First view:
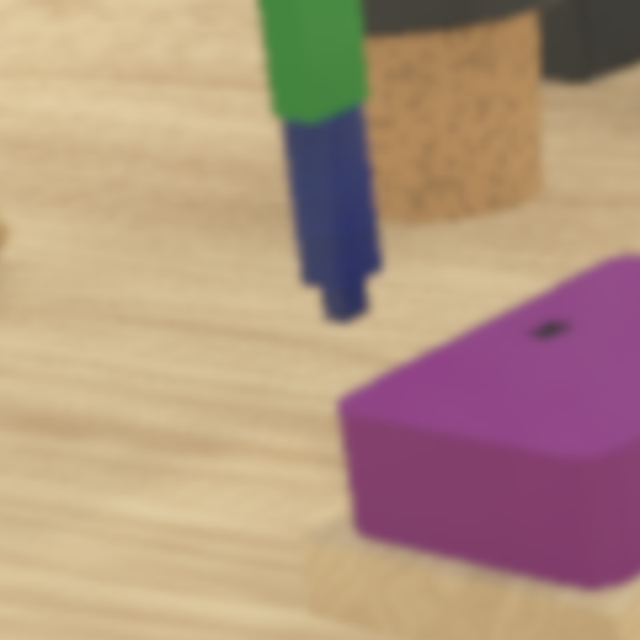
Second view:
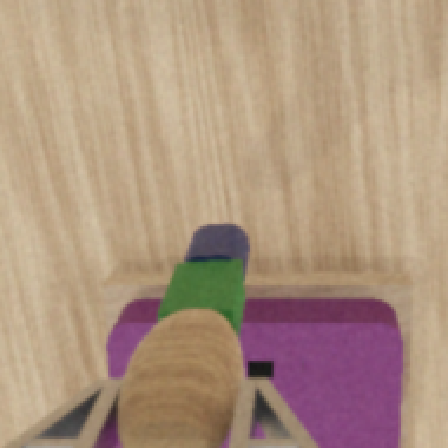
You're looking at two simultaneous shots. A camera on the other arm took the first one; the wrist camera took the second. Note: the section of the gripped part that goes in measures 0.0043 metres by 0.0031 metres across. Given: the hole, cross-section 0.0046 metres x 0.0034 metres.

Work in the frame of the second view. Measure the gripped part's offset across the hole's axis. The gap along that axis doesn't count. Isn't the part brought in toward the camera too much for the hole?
Yes
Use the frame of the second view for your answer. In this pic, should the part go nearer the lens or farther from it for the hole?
Farther
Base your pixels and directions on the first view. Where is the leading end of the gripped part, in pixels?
(347, 317)
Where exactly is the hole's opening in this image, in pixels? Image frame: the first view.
(549, 330)
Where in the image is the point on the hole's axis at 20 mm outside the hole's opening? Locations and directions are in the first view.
(528, 144)
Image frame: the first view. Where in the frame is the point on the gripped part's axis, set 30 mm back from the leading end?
(313, 43)
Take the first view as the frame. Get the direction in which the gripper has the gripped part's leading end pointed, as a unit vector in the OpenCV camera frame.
[0.08, 0.94, 0.33]
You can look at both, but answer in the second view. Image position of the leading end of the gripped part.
(222, 238)
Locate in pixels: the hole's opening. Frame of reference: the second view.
(260, 369)
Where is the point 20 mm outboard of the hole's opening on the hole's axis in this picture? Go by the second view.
(254, 416)
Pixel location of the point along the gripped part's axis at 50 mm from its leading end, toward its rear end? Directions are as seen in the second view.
(193, 346)
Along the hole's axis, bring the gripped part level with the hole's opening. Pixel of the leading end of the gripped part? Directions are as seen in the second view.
(222, 238)
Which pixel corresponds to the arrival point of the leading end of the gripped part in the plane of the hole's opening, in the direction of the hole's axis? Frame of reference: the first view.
(347, 319)
